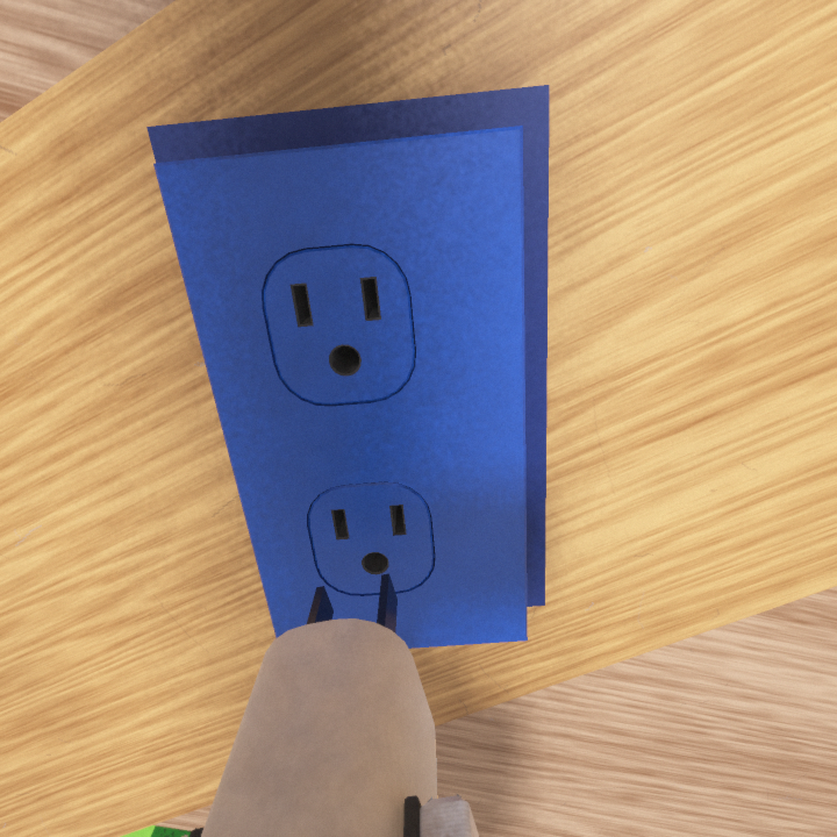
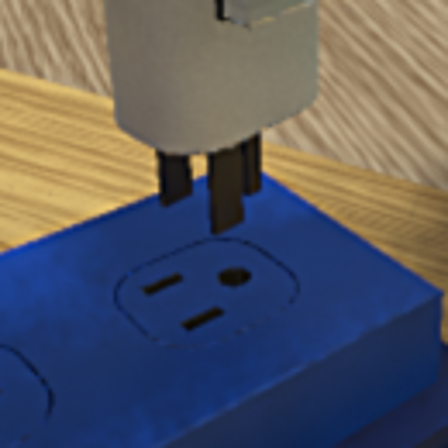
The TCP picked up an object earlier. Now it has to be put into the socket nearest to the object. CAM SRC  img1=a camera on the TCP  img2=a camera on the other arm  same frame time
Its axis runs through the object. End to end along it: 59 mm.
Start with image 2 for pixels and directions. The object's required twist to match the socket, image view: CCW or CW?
CW

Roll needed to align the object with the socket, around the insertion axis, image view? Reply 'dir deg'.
cw 8

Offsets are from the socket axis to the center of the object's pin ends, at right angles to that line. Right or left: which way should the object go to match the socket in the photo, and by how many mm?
Left, 3.8 mm

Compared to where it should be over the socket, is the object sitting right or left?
right

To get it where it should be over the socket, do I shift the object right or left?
left

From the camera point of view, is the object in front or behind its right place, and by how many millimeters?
Behind, 1.9 mm
